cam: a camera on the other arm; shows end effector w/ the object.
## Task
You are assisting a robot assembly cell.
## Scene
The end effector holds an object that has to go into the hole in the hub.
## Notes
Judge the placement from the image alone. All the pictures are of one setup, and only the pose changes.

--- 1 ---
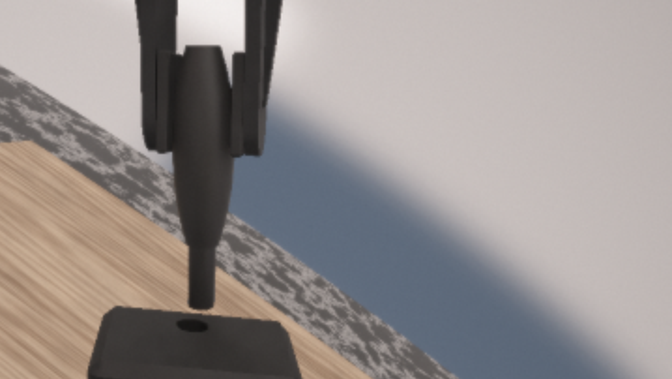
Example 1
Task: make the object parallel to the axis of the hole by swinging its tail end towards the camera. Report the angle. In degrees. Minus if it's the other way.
-1
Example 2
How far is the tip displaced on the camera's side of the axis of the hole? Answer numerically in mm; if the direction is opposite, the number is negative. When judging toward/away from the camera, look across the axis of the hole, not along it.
-3.8
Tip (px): [201, 305]
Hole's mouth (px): [192, 325]

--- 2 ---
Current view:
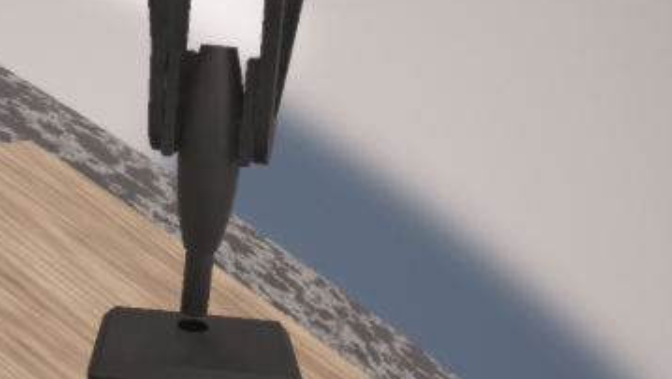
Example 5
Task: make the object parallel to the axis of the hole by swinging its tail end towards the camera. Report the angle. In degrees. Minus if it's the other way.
0
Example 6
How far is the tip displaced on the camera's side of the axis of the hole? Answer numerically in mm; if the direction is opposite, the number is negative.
-0.2
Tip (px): [193, 311]
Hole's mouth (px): [192, 325]

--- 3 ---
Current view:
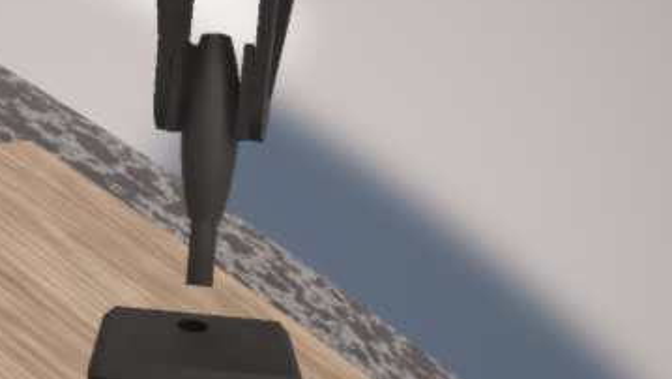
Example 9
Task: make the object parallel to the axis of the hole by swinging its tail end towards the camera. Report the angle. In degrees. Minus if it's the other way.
19
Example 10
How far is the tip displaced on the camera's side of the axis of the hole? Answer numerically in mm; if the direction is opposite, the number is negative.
-3.3
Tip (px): [199, 285]
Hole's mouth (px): [192, 325]

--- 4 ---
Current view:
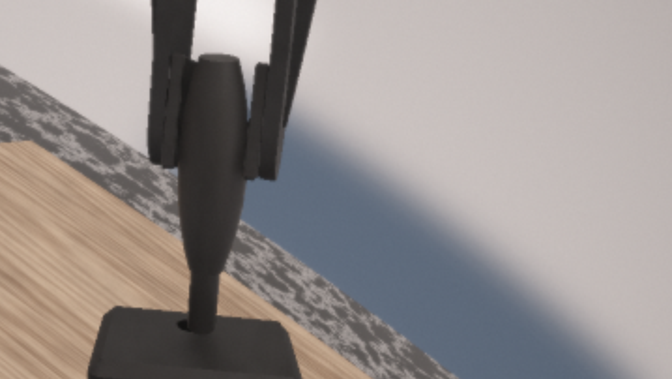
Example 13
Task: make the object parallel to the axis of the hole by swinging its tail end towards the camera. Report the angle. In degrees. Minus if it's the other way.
-10
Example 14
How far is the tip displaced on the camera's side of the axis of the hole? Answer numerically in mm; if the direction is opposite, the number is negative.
3.9
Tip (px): [200, 327]
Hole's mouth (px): [192, 325]

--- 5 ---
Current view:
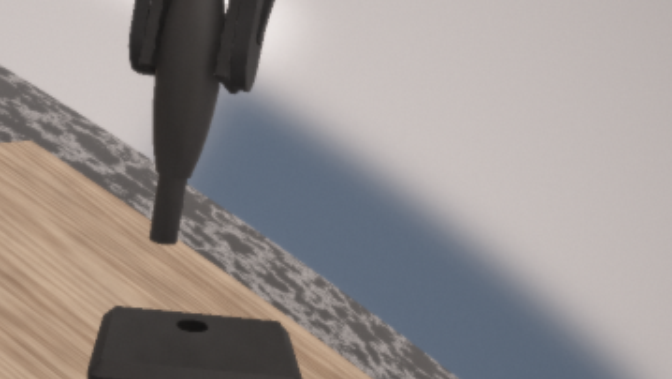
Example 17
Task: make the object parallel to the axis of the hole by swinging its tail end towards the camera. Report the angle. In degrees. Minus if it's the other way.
-1
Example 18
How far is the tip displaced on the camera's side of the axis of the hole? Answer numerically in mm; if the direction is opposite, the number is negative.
-1.1
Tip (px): [163, 240]
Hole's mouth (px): [192, 325]

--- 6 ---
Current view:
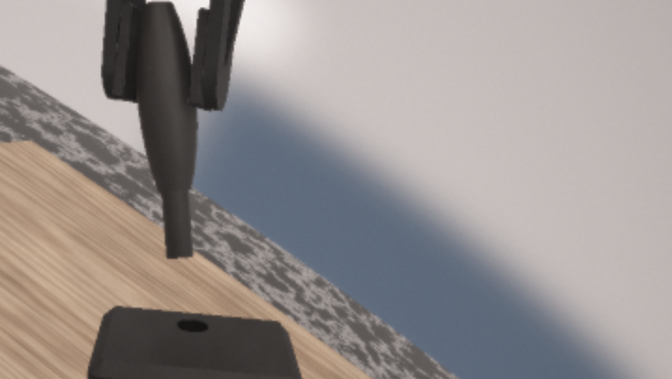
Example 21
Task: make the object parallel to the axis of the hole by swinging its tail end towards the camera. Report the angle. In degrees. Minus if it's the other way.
15
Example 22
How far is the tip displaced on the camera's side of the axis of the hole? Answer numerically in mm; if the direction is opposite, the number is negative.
-3.9
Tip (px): [180, 257]
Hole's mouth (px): [192, 325]

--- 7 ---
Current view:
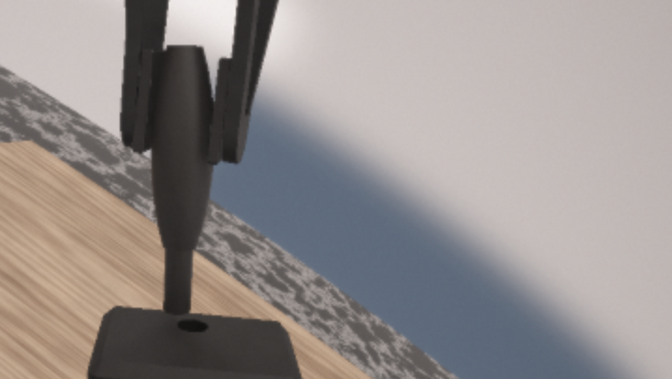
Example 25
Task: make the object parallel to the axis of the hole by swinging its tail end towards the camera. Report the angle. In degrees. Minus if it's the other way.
1
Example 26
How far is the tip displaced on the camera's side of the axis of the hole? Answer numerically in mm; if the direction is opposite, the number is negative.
-1.2
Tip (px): [176, 310]
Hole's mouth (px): [192, 325]

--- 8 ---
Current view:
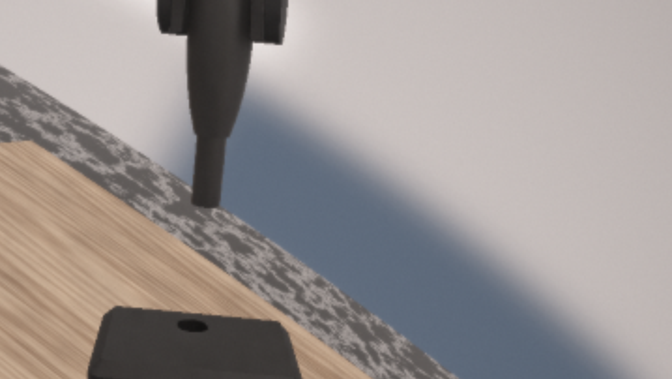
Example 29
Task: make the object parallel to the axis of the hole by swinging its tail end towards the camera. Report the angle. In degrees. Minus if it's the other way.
0
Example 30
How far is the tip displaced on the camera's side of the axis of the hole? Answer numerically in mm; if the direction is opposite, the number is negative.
0.0
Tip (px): [205, 204]
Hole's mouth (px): [192, 325]
